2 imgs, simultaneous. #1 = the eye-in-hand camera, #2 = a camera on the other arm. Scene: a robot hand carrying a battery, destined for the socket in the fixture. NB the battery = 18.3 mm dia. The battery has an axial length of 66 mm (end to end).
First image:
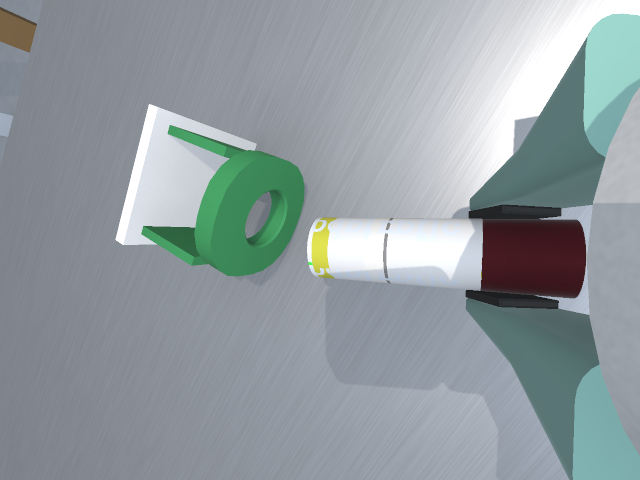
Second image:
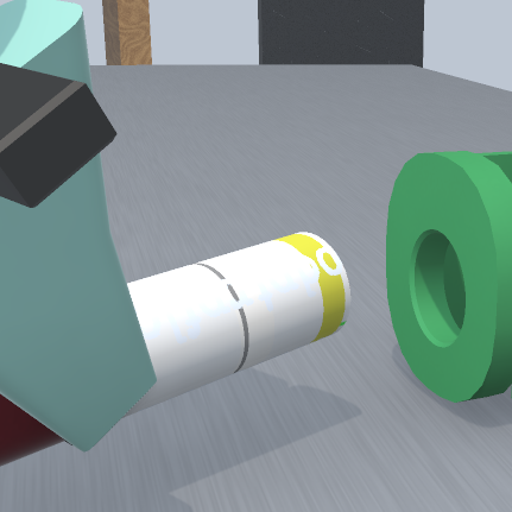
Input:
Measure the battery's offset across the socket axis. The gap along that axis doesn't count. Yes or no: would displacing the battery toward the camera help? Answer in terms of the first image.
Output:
No
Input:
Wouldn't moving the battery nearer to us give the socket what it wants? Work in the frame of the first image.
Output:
No
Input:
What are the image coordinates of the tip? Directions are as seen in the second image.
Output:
(314, 283)
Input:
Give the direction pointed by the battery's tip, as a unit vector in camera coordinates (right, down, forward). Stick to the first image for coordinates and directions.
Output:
[-0.92, -0.03, 0.40]
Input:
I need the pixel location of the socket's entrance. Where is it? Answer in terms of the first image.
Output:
(267, 219)
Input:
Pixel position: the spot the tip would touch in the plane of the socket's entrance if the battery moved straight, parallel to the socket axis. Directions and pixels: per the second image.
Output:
(436, 269)
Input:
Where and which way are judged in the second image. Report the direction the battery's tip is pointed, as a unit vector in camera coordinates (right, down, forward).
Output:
[0.66, -0.28, 0.70]
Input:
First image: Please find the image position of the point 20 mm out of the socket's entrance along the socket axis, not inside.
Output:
(315, 242)
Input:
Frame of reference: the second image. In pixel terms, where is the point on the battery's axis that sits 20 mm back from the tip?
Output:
(221, 316)
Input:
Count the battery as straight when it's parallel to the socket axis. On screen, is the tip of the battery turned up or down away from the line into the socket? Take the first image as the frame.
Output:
down
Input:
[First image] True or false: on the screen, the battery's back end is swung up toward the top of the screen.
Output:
True
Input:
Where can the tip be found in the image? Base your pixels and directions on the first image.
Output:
(319, 247)
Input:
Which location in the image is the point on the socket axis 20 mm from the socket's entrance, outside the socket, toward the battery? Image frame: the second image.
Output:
(334, 301)
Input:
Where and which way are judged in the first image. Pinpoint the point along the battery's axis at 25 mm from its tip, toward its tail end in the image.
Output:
(401, 251)
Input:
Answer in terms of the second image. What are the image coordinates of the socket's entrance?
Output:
(436, 288)
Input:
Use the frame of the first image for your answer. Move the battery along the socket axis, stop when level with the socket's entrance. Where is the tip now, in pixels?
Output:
(261, 219)
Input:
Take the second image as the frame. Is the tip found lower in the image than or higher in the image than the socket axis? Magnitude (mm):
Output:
3.3 mm higher
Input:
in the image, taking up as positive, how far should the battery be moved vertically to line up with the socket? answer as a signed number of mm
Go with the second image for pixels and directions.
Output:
-3.3 mm
